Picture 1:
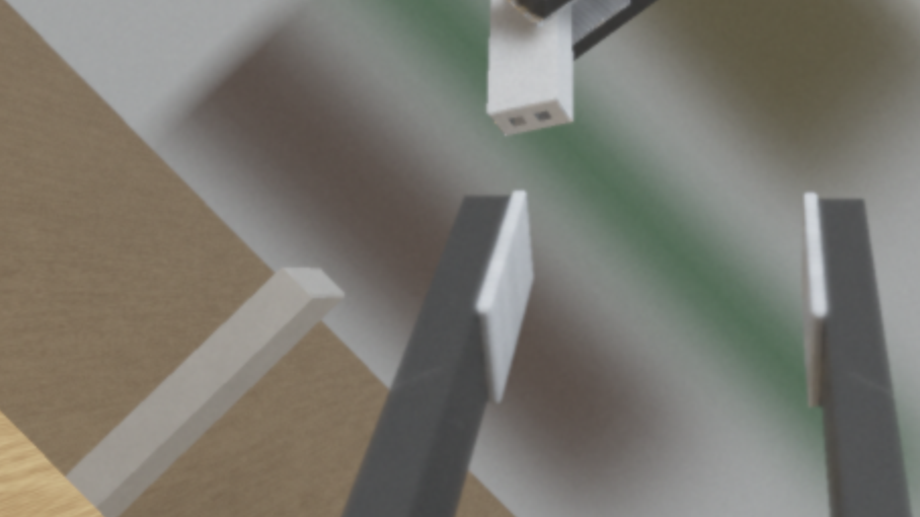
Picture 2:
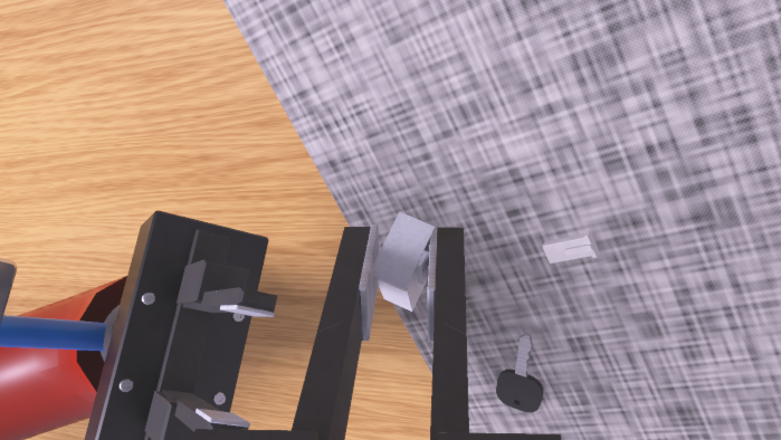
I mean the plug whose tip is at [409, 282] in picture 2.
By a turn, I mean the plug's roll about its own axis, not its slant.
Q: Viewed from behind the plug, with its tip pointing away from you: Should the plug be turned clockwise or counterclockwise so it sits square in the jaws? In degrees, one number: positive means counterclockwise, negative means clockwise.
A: +23.7

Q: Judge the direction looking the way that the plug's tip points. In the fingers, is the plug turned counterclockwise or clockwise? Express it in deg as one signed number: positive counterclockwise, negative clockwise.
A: -23.7

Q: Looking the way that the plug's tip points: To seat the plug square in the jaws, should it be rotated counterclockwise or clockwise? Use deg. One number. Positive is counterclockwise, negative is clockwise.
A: +23.7

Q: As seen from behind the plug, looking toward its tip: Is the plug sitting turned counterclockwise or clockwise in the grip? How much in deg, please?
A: clockwise, 23.7°
